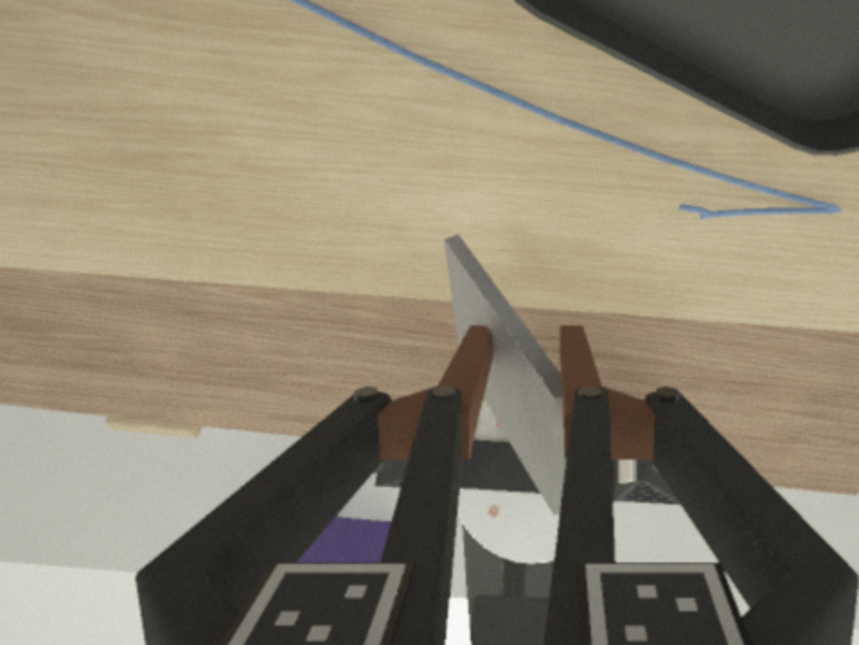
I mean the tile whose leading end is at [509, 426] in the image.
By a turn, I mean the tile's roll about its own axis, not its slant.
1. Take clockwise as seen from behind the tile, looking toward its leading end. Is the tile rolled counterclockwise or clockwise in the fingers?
counterclockwise
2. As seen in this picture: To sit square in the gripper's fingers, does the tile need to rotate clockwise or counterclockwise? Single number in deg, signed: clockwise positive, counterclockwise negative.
29
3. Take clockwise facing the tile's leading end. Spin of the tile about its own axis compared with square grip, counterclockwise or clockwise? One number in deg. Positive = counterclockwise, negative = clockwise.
-29
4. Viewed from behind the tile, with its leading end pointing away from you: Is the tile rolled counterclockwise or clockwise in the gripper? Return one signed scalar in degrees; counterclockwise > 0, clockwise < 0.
29
